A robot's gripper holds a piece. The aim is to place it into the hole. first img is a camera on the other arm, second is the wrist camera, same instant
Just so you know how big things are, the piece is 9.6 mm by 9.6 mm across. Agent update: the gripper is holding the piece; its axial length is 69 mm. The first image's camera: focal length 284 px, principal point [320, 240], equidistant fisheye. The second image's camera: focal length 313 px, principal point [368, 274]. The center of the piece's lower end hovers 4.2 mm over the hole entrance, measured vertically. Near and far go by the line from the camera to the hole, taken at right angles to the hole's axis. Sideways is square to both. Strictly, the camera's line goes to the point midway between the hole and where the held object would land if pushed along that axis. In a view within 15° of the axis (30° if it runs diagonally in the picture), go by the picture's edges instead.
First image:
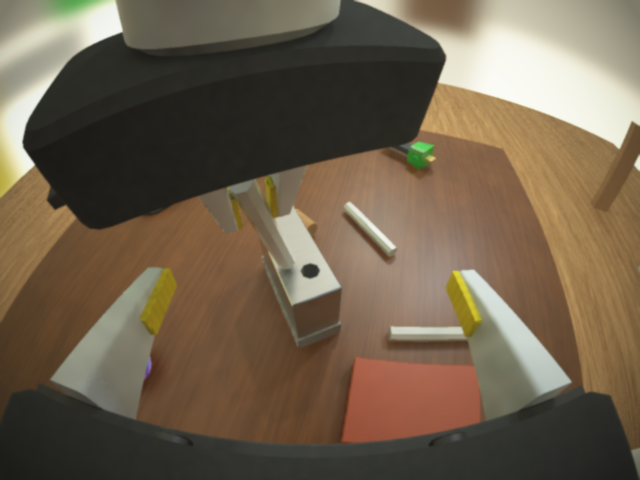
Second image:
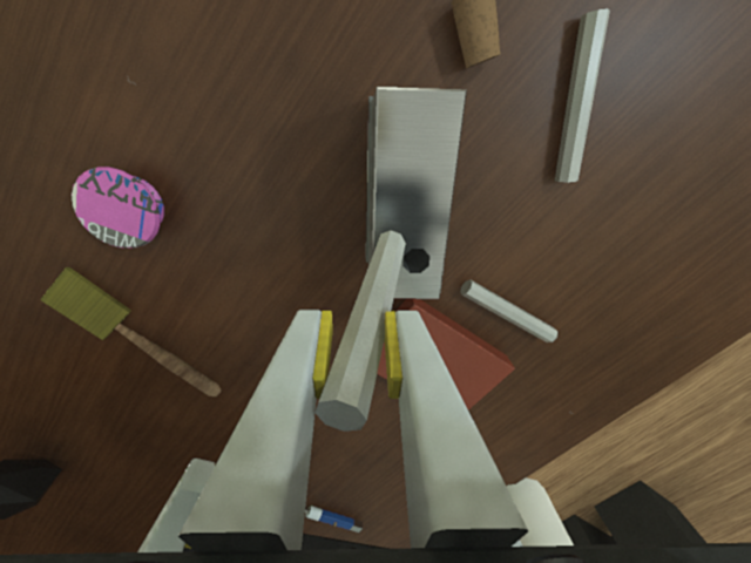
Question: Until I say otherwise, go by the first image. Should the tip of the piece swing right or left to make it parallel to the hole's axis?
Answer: Left
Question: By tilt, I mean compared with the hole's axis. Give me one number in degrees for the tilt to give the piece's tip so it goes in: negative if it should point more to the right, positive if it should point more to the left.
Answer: +9°
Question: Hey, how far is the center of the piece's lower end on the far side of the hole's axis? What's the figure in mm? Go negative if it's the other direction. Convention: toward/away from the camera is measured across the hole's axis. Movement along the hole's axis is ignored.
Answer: 5
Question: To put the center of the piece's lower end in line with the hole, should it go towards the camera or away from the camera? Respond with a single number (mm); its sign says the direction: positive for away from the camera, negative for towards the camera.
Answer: -5
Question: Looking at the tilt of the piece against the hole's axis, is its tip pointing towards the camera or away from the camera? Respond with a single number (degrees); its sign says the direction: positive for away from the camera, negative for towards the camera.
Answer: 14
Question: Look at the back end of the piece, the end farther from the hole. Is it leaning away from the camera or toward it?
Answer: Toward it
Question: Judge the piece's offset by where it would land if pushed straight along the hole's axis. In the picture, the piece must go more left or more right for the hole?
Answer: More right
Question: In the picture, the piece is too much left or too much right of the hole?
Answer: Too much left
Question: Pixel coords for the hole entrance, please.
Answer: [310, 270]
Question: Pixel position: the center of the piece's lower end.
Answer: [286, 261]
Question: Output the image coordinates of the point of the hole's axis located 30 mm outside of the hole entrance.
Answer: [308, 233]
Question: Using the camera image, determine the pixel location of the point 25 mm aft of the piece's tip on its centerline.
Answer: [274, 240]
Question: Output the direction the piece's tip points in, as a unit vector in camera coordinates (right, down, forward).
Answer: [0.14, 0.47, 0.87]
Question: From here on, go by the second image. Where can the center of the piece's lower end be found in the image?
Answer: [391, 243]
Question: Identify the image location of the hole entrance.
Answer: [416, 261]
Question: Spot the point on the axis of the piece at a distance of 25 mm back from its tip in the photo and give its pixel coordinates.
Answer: [379, 282]
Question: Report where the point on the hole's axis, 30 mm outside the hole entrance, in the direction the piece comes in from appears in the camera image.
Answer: [432, 297]
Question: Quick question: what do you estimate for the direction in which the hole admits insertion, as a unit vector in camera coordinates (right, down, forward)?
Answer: [-0.02, -0.41, 0.91]
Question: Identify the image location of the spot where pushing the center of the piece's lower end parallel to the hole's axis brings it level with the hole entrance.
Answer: [390, 239]
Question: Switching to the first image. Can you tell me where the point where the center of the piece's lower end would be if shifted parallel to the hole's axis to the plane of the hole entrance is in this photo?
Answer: [287, 265]
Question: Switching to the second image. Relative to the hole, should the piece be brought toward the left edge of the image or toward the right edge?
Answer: It should be brought toward the right edge.
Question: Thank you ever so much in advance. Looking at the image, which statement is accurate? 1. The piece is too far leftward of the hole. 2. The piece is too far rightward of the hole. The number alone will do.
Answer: 1
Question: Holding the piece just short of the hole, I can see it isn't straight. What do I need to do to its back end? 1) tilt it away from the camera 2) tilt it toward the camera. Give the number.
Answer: 2
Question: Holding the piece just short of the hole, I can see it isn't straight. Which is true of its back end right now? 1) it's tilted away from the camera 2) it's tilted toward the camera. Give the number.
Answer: 1
